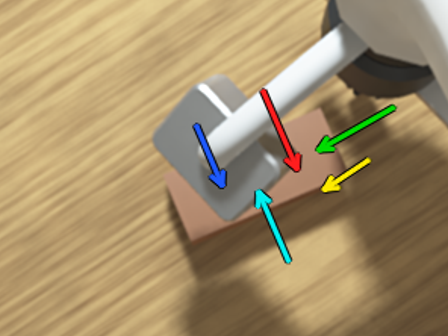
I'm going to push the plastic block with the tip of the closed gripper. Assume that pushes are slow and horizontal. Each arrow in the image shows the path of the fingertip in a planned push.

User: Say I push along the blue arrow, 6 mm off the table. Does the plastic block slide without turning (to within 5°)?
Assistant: No.
